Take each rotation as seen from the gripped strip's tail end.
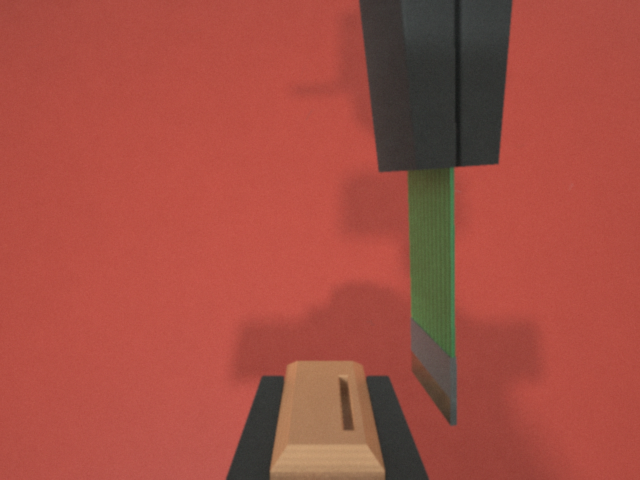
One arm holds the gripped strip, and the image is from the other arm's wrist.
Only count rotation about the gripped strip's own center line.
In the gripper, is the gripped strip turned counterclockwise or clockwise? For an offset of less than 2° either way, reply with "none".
none
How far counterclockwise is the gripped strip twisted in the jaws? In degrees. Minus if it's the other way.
0
